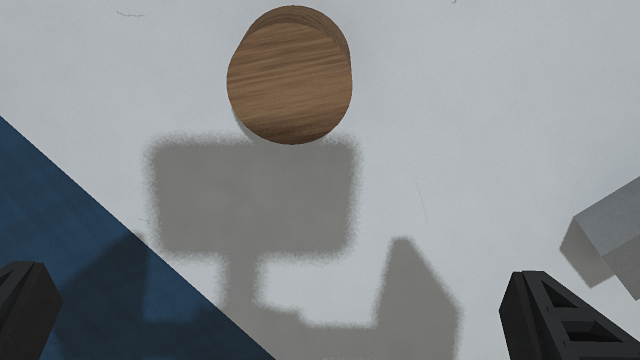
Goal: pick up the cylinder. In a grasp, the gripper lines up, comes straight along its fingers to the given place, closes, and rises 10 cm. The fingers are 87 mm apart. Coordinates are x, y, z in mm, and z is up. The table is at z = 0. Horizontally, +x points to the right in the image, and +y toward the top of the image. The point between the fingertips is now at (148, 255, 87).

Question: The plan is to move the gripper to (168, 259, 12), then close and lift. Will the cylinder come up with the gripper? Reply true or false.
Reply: false

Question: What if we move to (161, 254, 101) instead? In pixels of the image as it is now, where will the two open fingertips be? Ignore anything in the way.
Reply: (97, 336) and (606, 347)
